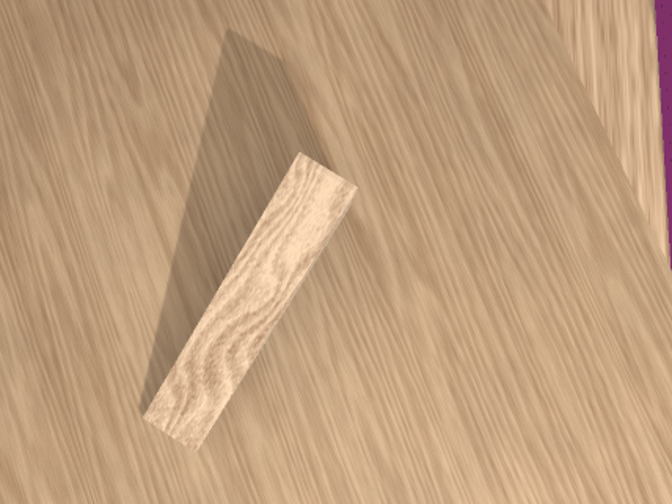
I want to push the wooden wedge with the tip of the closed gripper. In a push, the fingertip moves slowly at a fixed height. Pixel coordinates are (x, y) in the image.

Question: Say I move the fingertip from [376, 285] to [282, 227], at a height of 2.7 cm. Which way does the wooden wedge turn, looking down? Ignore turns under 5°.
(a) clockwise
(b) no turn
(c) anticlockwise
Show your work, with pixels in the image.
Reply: In the image, it goes mostly left.
The center of mass is at [270, 271].
The push's line passes above the center of mass.
Pushing left, above the center of mass, turns it counterclockwise.
Answer: c
